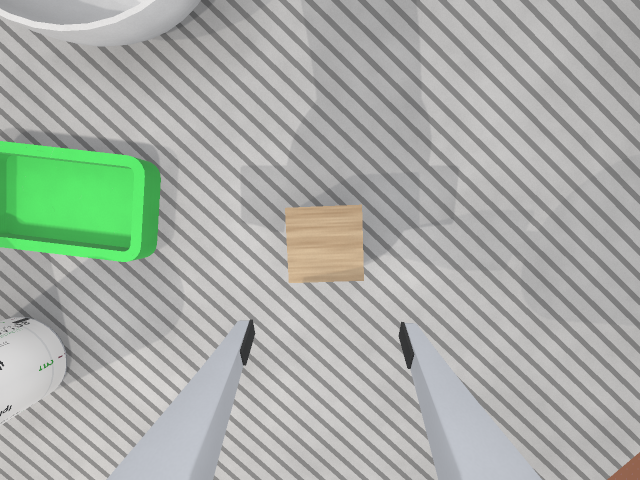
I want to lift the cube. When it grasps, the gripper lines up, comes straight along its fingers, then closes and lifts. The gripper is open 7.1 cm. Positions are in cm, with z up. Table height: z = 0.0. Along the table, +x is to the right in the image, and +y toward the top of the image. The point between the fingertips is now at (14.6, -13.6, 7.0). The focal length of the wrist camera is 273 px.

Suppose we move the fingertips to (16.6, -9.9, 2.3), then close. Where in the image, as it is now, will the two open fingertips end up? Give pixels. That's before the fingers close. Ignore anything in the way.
(302, 243) and (413, 243)

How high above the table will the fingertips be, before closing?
2.3 cm

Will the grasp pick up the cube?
No.

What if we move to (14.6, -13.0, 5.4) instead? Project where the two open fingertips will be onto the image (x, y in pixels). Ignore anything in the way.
(261, 304) and (392, 306)

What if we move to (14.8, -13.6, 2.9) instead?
(274, 300) and (385, 301)

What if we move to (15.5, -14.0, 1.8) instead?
(287, 301) and (392, 303)

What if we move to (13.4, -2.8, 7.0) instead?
(223, 97) and (379, 97)

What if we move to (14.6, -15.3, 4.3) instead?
(266, 335) and (386, 337)

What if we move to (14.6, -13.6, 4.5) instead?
(266, 308) and (389, 310)

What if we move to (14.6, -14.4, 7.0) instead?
(254, 342) and (399, 344)
